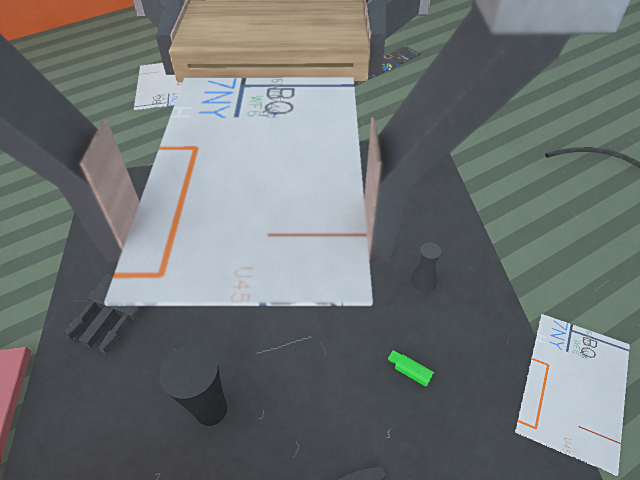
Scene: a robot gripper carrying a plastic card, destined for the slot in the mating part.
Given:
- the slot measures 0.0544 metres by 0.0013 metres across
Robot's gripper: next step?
It's lined up and straight, so slide it straight in.
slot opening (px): [270, 66]
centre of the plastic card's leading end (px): [268, 78]
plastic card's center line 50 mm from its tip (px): [254, 184]
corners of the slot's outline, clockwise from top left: [191, 64], [349, 64], [349, 67], [191, 68]
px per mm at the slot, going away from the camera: 2.8
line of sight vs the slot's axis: 29°
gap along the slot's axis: 8 mm
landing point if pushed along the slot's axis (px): [270, 66]
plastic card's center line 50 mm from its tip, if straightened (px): [254, 184]
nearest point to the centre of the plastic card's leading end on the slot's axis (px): [268, 78]
